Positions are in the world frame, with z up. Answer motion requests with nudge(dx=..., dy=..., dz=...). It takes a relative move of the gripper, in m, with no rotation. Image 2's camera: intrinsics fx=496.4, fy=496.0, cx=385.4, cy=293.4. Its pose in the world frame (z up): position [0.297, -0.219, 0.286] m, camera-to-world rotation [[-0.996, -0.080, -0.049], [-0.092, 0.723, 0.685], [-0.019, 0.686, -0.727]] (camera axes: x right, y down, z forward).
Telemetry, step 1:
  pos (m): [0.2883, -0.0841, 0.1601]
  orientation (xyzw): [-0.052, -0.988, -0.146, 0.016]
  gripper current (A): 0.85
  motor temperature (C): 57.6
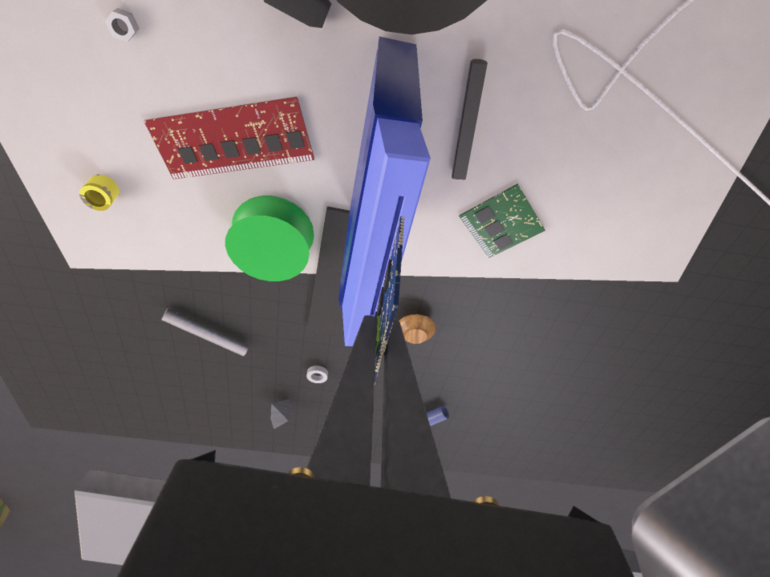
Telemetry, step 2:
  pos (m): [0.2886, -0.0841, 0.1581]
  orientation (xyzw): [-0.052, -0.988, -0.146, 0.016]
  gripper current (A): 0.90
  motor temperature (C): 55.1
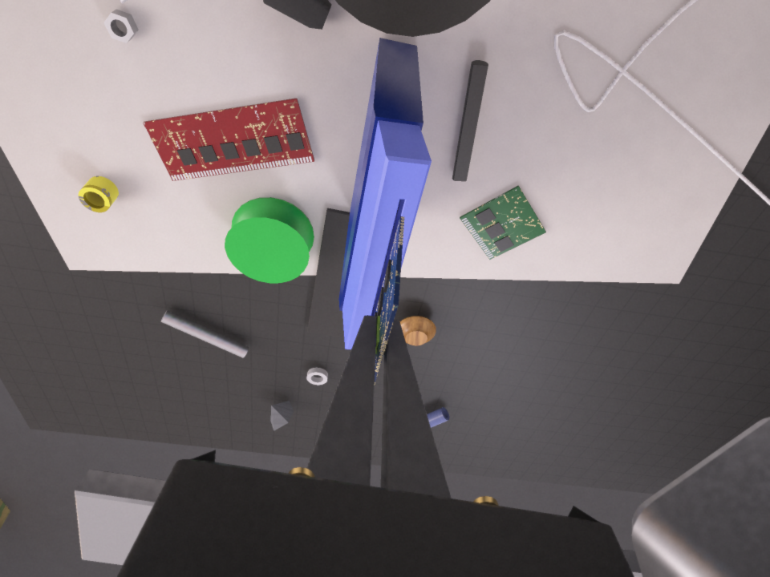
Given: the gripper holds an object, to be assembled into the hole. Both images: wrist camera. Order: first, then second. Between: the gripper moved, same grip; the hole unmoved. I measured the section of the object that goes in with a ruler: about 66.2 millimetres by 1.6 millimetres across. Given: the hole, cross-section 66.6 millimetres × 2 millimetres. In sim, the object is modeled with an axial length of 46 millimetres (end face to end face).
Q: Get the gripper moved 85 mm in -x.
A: nudge(dx=-0.0850, dy=0.0000, dz=0.0000)
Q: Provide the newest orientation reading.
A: [-0.052, -0.988, -0.146, 0.016]
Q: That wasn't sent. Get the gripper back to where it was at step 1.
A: nudge(dx=-0.0003, dy=0.0000, dz=0.0020)
